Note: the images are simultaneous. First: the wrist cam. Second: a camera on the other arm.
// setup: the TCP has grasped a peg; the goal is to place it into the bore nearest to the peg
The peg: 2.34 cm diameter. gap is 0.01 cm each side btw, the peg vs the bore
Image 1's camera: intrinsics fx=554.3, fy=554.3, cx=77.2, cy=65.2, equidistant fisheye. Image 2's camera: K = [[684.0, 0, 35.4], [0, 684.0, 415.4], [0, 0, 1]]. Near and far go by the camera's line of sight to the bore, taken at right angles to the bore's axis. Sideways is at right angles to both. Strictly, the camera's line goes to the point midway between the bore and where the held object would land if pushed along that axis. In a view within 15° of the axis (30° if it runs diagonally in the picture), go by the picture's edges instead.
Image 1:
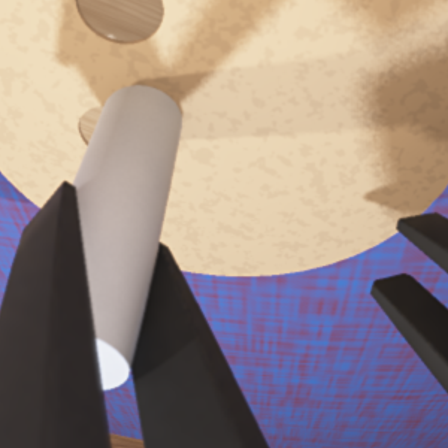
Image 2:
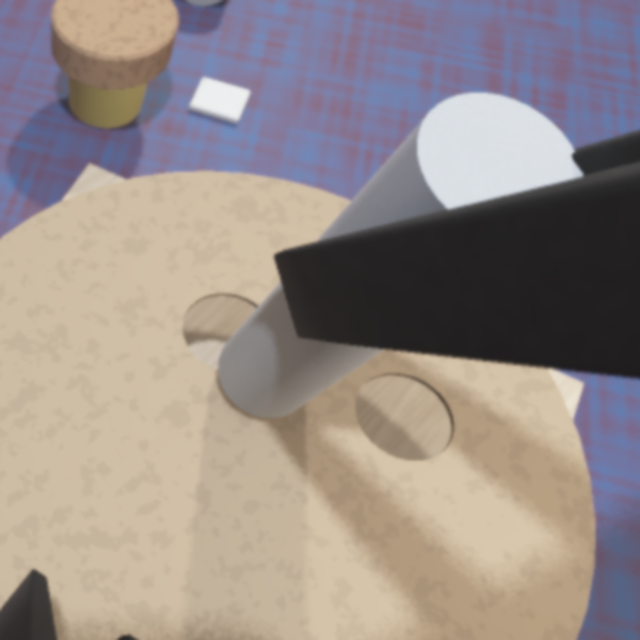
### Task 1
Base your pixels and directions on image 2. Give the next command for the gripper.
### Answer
Tilt the peg's rear end 8° left and 3° away from the camera, pivoting on its leading end. Move the peg 12.7 mm left and 8.8 mm away from the camera. Then push it straight in.
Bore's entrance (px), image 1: (114, 134)
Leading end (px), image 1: (142, 120)
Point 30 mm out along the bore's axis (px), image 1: (84, 208)
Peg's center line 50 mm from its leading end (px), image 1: (102, 249)
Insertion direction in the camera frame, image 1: [0.32, -0.59, 0.74]
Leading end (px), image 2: (264, 372)
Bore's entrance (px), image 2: (228, 330)
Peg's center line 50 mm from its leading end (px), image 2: (380, 270)
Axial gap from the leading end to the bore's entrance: 4.0 mm
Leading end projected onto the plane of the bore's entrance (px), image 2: (259, 379)
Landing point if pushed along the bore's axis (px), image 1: (145, 111)

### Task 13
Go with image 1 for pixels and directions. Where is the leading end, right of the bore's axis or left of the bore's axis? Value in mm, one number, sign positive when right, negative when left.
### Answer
6.2

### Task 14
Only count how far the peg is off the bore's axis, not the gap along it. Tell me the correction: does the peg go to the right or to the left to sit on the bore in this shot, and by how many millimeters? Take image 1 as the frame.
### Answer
To the left, 6.2 millimeters
